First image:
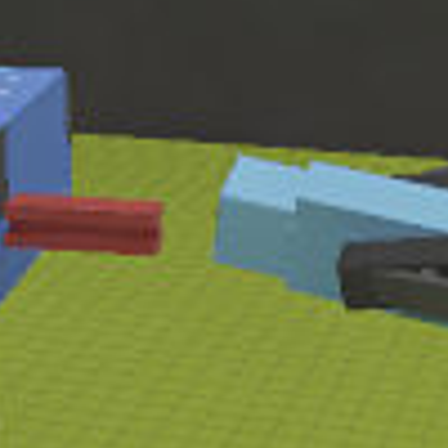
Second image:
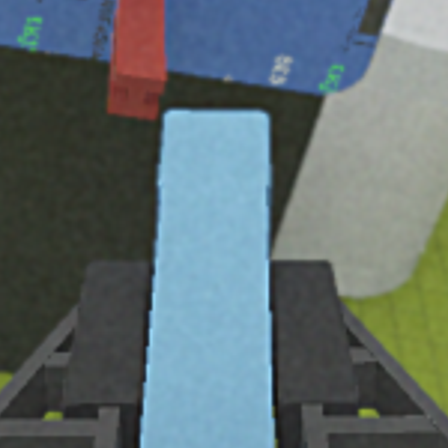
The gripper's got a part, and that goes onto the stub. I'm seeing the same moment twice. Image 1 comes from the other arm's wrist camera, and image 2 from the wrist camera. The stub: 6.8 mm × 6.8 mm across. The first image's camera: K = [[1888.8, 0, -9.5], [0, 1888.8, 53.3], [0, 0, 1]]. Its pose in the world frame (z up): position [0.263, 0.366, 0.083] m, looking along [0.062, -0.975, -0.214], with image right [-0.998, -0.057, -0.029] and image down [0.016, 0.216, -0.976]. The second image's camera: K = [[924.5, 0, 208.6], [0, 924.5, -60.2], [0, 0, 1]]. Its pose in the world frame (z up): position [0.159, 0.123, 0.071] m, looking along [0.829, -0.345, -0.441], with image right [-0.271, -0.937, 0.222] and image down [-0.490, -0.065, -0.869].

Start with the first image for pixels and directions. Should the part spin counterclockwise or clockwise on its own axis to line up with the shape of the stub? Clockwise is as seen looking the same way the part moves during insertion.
Clockwise
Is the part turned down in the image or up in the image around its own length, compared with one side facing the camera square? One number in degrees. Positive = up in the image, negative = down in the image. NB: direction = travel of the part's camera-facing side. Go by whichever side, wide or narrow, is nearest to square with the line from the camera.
-32
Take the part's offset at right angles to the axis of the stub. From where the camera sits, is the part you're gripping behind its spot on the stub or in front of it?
Behind
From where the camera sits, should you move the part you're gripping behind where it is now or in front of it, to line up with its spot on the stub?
In front
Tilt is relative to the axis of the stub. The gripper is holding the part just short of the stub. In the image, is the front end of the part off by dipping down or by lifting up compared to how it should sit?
up
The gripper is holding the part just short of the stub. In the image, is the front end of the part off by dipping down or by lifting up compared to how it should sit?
up
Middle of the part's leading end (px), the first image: (225, 207)
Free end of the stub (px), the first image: (159, 228)
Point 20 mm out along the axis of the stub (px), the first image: (289, 236)
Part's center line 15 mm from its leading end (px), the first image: (319, 229)
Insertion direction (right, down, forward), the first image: [-0.96, -0.03, 0.28]
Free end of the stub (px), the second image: (136, 96)
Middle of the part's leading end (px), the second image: (216, 145)
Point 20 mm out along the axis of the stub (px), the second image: (133, 200)
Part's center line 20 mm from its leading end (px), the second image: (212, 281)
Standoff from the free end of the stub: 8.5 mm
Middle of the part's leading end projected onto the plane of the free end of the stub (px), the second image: (212, 104)
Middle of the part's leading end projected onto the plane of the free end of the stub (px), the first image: (172, 204)
